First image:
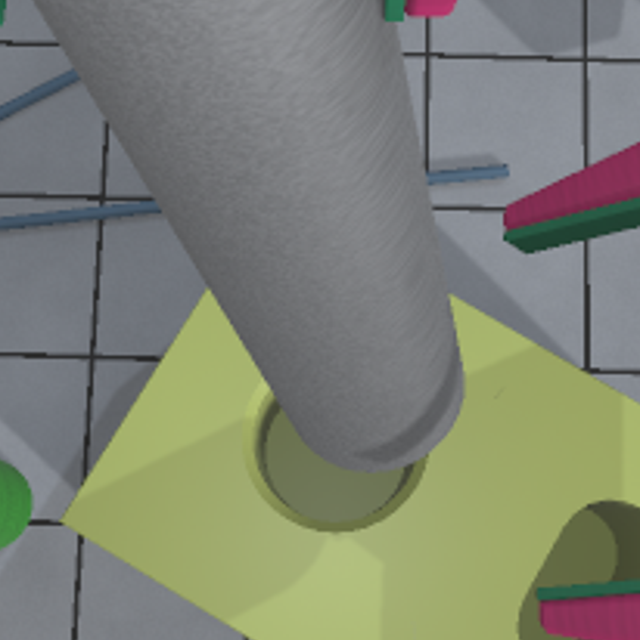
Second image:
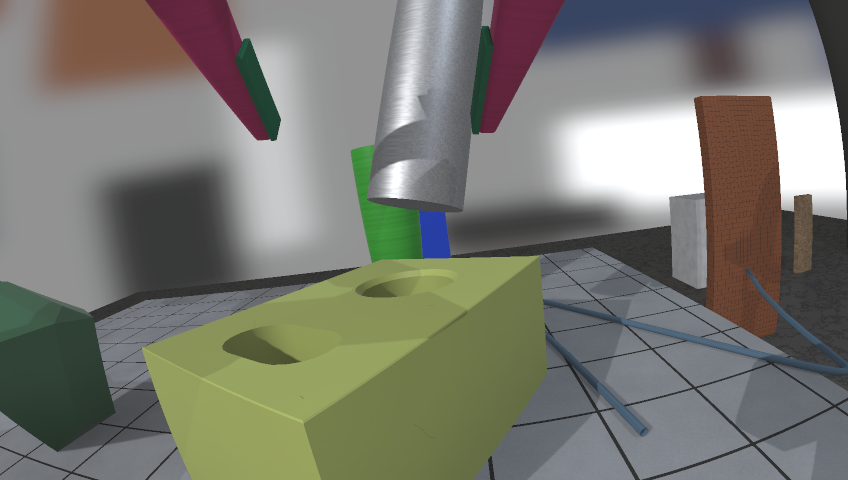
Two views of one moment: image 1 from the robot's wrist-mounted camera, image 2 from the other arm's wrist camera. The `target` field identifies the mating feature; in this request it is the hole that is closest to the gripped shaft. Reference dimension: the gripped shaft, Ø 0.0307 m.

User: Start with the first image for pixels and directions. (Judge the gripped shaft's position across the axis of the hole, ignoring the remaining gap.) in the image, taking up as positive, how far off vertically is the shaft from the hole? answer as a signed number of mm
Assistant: +6.8 mm
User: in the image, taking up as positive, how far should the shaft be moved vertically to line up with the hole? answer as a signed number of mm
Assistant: -6.8 mm
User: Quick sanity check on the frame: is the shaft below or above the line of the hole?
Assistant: Above
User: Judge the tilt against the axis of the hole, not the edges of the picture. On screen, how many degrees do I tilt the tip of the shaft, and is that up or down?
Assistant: 14°, up
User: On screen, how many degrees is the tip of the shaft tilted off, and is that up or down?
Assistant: 14°, down
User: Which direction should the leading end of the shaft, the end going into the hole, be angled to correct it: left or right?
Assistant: left
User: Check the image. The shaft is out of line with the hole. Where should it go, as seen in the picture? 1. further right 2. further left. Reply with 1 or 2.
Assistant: 2
